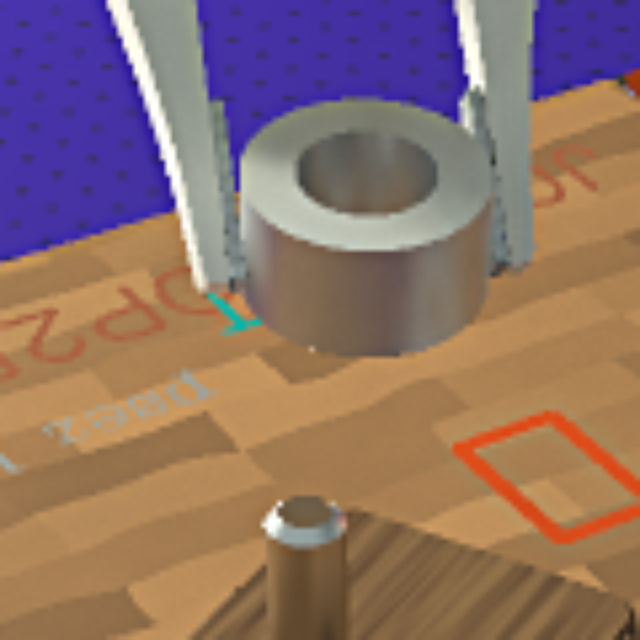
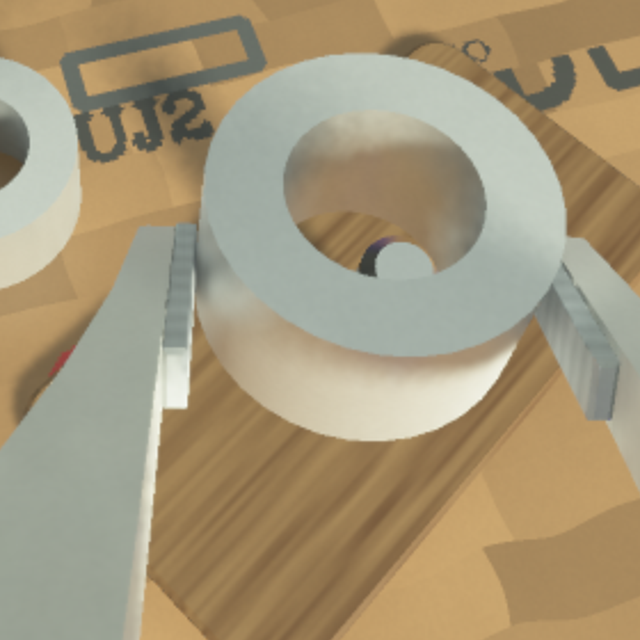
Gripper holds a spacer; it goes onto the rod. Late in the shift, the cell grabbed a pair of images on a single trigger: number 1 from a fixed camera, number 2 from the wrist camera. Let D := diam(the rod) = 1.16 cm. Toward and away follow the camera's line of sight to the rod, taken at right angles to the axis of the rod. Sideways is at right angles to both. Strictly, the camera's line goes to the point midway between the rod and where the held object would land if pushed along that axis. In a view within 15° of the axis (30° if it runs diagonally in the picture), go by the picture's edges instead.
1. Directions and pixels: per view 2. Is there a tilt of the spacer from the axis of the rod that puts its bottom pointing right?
yes
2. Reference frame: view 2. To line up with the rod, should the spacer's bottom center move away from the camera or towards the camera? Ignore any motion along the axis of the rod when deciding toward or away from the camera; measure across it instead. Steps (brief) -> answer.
View 2: bottom at (354,287), rod at (404,268)
View 1: bottom at (364,281), rod at (305,511)
Let g be the gap along the axis, d the offset away from view 2's camera, and s the offset to the right in view 2
s ≈ -4.4 mm
In view 2 it looks -4.3 mm out along the axis: 0.46 g + 0.89 d + 0.03 s = -4.3
In view 1 it looks 31.9 mm out along the axis: 0.82 g - 0.56 d + 0.15 s = 31.9
Solving: g = 27.0 mm, d = -18.6 mm
=> away
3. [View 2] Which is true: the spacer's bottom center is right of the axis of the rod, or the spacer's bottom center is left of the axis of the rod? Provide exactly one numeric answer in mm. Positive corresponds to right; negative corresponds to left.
-4.4
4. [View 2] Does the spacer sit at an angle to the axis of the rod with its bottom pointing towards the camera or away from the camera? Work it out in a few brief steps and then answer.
If it were straight, the spacer would be seen about 25° from end-on
It's seen about 31° from end-on
Its back end leans 31 - 25 = 6° away from the camera, so its bottom points towards the camera
=> towards
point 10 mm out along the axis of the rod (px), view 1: (304,452)
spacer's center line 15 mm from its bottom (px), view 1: (366,194)
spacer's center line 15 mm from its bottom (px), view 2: (378,210)
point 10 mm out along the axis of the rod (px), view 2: (420,236)
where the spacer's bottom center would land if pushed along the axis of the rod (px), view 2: (318,371)
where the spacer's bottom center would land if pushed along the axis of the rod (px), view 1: (366,442)
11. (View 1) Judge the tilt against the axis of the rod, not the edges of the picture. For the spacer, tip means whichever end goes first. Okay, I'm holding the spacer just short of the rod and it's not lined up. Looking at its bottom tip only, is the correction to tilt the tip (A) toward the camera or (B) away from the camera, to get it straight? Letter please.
A
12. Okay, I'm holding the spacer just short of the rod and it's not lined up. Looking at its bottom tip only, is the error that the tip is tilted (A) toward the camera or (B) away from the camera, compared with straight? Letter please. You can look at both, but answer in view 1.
B
